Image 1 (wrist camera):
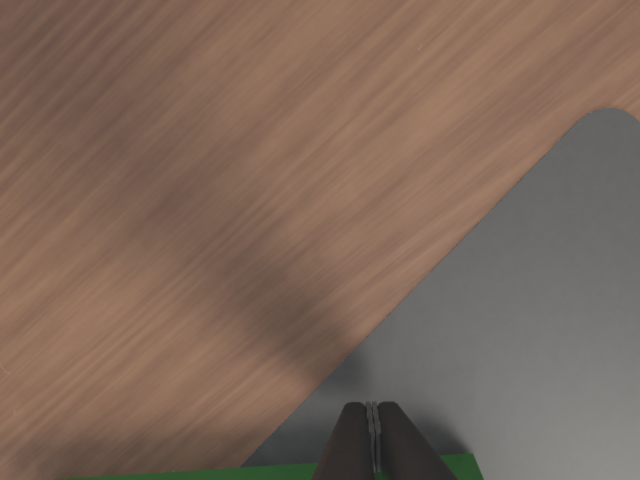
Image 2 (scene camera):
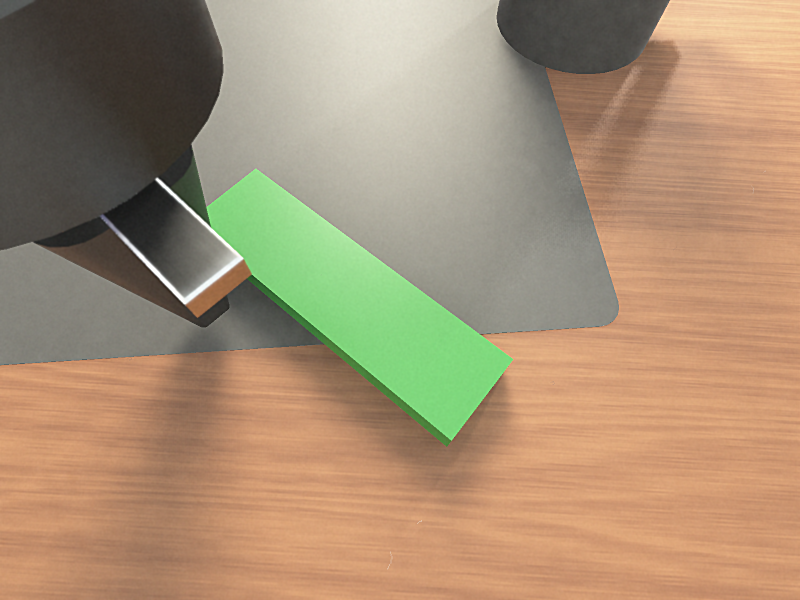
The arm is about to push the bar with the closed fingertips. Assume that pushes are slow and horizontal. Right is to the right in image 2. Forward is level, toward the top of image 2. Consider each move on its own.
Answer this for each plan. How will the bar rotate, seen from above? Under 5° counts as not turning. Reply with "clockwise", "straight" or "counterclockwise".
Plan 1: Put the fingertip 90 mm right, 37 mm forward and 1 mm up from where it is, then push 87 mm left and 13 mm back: counterclockwise
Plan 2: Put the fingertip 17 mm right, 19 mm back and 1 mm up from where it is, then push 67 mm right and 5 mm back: counterclockwise
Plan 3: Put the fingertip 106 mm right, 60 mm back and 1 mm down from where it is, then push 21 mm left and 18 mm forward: straight
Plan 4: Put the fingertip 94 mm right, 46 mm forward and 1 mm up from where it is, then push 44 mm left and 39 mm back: straight
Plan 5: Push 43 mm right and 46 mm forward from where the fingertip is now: clockwise
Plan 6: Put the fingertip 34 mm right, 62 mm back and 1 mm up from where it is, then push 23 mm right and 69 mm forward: counterclockwise
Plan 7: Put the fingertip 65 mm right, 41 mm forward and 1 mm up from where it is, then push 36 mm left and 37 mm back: counterclockwise
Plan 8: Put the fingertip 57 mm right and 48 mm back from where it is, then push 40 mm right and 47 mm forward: counterclockwise
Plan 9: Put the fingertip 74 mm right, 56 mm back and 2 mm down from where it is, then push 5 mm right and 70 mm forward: counterclockwise
